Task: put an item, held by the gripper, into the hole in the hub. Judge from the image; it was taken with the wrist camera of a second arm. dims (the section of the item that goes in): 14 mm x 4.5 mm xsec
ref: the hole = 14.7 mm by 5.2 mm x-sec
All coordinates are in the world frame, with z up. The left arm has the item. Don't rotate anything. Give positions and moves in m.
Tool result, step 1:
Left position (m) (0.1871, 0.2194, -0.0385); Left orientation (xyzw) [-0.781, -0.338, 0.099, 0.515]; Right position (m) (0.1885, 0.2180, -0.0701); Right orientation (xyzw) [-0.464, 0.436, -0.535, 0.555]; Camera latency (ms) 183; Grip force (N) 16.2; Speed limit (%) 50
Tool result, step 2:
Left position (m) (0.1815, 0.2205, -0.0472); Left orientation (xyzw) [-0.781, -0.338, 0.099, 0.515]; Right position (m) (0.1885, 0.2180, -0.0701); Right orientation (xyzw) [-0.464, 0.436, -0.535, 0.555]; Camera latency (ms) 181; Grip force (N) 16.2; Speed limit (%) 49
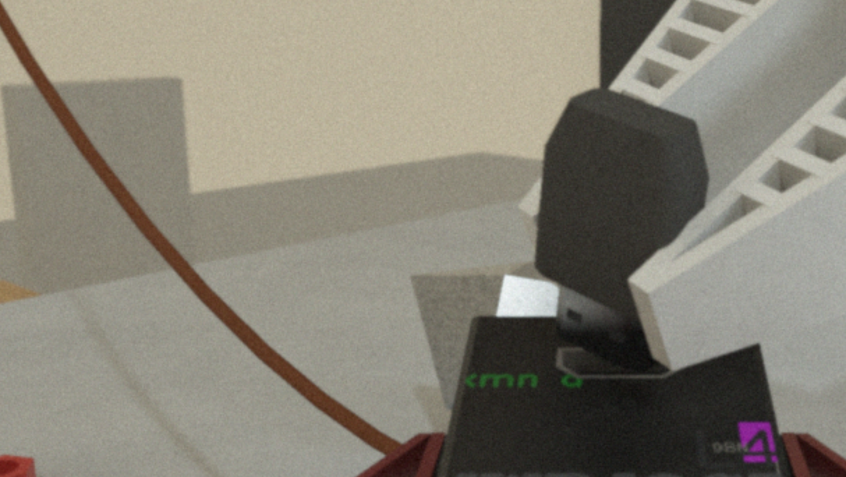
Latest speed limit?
49%
